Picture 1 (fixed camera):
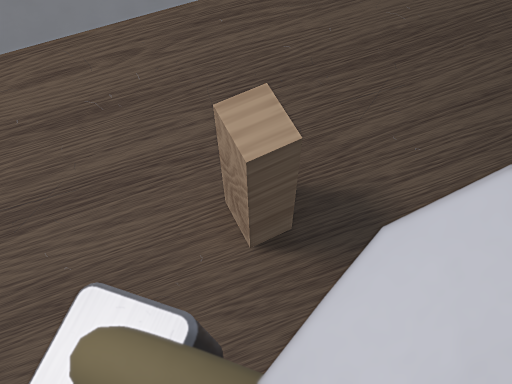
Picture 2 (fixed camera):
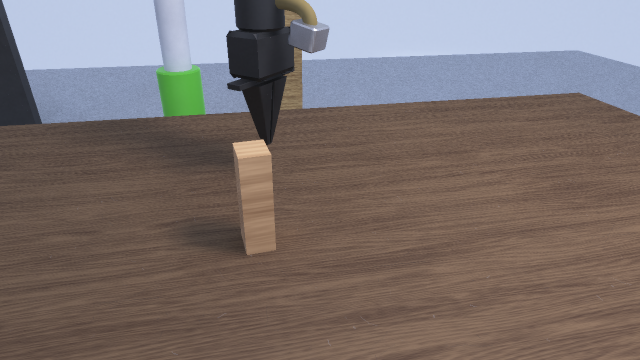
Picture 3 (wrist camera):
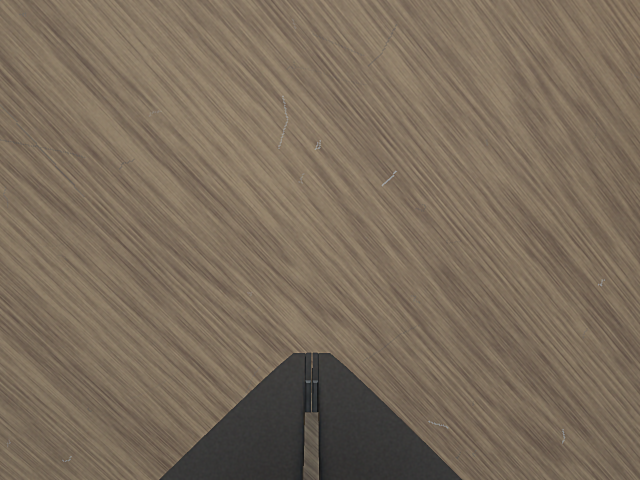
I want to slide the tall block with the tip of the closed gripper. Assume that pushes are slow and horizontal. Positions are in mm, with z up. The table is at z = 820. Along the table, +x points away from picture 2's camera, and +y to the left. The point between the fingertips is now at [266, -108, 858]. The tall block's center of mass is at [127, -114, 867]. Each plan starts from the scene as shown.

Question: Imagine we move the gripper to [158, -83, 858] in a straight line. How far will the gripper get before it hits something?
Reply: All the way

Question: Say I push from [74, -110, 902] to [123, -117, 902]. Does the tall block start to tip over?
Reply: Yes

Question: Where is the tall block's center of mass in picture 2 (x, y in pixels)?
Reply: [254, 198]

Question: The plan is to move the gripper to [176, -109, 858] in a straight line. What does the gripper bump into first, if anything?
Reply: Nothing

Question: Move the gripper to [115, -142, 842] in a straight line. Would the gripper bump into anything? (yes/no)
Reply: yes

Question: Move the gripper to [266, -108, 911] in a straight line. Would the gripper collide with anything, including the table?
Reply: No
